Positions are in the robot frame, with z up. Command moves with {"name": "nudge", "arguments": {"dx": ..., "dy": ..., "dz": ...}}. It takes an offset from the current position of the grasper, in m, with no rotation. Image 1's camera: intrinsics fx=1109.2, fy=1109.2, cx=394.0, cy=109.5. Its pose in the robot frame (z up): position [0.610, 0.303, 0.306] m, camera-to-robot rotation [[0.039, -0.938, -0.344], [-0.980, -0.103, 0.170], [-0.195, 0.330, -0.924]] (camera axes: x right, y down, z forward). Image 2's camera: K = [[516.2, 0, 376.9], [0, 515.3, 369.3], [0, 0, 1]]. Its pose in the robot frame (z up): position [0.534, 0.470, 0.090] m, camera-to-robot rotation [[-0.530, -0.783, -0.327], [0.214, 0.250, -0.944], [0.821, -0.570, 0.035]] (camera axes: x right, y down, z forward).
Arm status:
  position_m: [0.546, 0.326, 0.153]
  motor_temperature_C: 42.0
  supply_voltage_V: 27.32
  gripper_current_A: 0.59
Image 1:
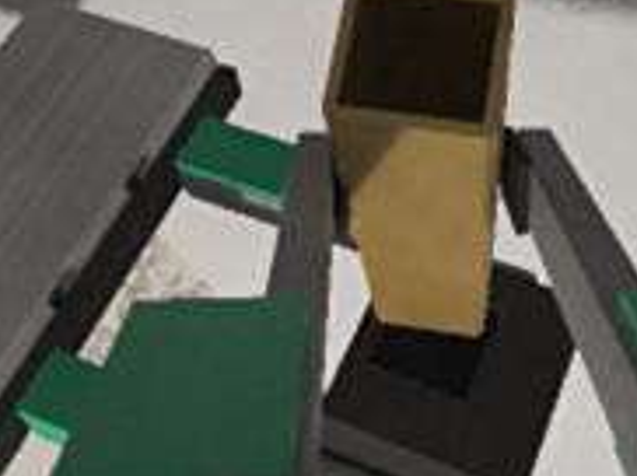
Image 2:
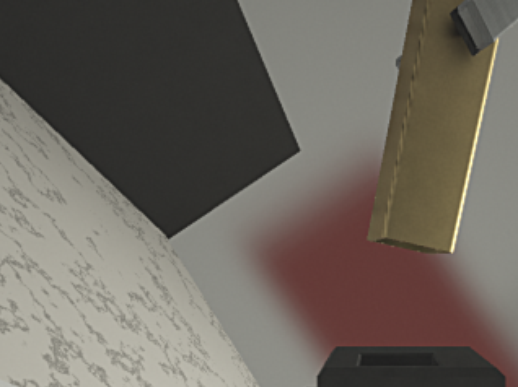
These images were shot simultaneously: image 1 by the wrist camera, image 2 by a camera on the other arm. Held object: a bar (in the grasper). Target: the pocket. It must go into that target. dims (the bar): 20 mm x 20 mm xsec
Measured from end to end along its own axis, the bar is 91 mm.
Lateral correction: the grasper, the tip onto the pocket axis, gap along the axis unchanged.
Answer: {"name": "nudge", "arguments": {"dx": 0.001, "dy": 0.000, "dz": -0.002}}
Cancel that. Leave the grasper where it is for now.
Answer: {"name": "nudge", "arguments": {"dx": 0.000, "dy": 0.000, "dz": 0.000}}
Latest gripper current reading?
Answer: 0.59 A
